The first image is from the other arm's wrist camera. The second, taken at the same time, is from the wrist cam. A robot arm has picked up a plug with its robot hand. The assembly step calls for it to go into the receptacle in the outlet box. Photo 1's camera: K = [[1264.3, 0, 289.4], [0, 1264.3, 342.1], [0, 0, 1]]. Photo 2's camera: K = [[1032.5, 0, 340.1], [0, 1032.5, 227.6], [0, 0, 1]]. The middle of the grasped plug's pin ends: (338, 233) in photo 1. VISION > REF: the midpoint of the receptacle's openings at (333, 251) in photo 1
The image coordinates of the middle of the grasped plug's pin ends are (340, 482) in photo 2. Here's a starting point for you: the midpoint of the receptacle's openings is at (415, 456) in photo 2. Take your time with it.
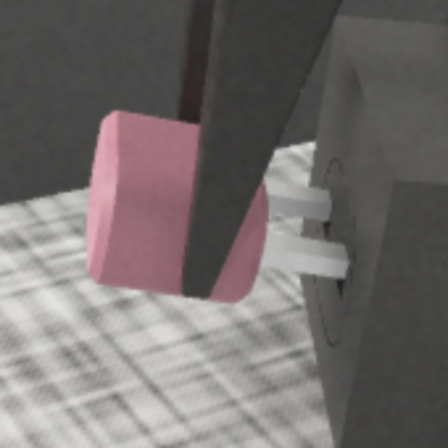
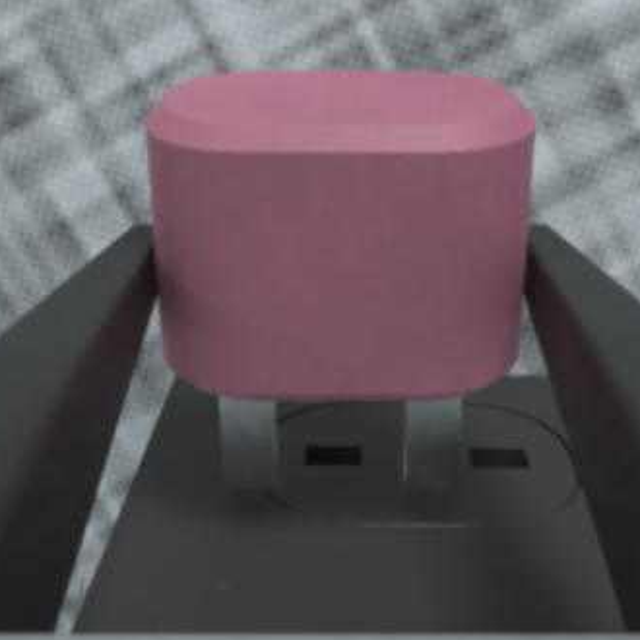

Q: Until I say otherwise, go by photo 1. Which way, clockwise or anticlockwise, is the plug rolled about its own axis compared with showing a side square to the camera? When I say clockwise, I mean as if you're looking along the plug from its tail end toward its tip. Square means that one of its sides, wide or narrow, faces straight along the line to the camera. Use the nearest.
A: Clockwise

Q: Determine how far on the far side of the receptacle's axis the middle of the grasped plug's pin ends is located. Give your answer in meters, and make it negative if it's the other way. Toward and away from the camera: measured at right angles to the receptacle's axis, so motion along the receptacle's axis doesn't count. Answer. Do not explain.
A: -0.0138

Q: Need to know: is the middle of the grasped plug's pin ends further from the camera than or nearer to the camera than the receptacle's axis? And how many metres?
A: 0.0138 m nearer

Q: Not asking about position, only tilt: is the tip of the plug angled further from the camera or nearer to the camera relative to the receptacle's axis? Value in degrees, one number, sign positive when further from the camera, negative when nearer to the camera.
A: +4

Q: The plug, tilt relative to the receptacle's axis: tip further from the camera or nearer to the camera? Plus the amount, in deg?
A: 4° further

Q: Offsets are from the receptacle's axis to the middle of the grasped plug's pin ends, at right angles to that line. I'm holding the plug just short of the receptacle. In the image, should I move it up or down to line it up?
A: down

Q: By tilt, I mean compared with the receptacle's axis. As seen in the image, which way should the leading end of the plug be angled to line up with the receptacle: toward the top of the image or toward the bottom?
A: top

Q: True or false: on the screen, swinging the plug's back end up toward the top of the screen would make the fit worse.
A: True
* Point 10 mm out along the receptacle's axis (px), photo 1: (286, 248)
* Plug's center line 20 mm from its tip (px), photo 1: (241, 217)
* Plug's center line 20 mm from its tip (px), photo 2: (340, 339)
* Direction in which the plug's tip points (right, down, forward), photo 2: [0.00, 0.92, 0.39]
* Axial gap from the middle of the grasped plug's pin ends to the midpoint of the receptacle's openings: 0.0020 m
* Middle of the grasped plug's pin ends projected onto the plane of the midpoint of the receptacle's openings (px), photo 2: (340, 496)
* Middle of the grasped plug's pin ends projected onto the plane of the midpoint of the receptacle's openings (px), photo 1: (347, 233)

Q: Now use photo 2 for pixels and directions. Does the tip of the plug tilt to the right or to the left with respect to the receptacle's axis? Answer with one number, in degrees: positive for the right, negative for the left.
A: 0
